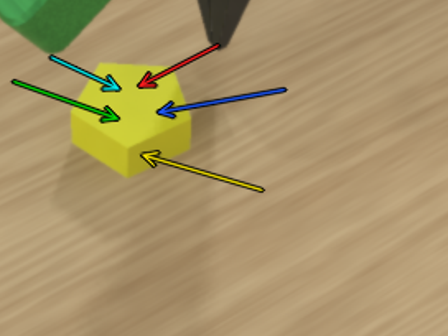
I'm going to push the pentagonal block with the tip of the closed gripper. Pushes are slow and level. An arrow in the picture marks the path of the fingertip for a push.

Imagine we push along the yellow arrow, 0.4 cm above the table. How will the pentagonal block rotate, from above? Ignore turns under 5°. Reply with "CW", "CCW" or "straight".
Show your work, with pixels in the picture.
The push goes from (262, 190) to (143, 155).
In the picture, it goes mostly left.
The center of mass is at (132, 116). Projected to the push's height, it's at (132, 122).
The push's line passes below the center of mass.
Pushing left, below the center of mass, turns it clockwise.
Answer: CW
